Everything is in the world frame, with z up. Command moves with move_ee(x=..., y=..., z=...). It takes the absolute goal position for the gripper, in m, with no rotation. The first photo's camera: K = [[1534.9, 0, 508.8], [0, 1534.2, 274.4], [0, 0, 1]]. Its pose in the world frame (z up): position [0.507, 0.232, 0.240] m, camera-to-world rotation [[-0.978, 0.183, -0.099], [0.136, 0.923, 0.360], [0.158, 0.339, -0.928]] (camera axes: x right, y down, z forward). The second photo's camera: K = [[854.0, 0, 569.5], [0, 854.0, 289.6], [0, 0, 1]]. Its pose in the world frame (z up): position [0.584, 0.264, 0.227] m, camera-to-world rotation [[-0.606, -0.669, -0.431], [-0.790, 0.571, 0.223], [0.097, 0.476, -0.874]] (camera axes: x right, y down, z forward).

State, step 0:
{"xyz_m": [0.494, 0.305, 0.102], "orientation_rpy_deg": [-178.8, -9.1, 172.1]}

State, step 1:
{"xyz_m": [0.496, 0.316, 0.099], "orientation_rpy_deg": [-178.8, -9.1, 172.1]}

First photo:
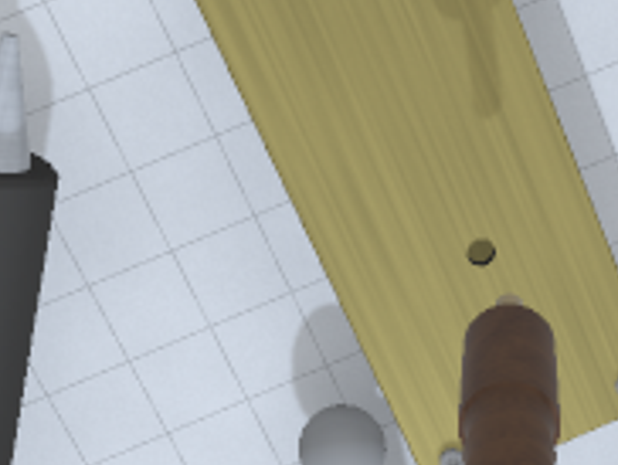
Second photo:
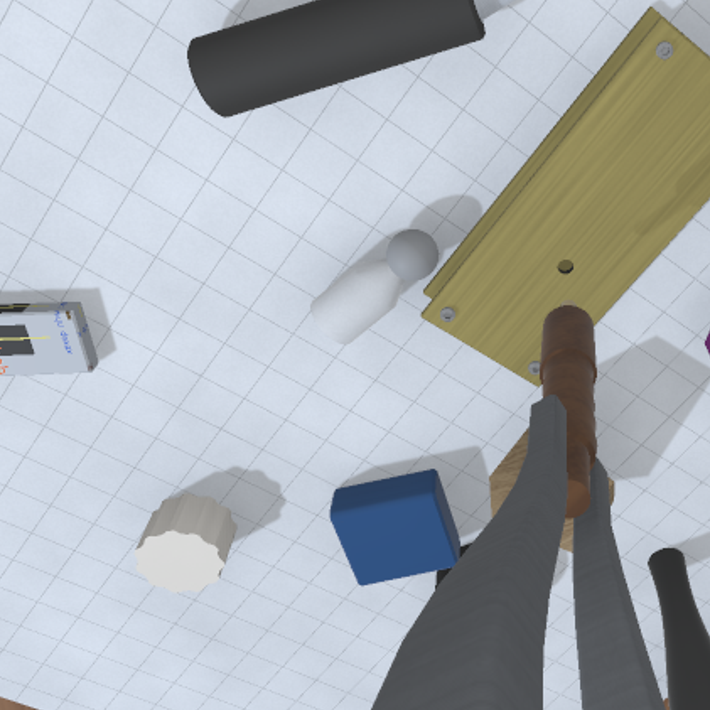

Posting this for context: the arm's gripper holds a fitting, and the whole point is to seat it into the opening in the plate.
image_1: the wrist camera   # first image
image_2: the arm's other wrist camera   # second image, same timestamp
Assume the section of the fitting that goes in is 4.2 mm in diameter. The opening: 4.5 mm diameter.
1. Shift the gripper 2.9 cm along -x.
move_ee(x=0.467, y=0.316, z=0.099)

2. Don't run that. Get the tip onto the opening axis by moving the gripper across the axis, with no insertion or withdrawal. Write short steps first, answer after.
Now at [0.496, 0.316, 0.099]
Move by [0.001, -0.002, 0.000]
x: 0.496 + 0.001 = 0.497
y: 0.316 - 0.002 = 0.314
z: 0.099 + 0.000 = 0.099
So: move_ee(x=0.497, y=0.314, z=0.099)
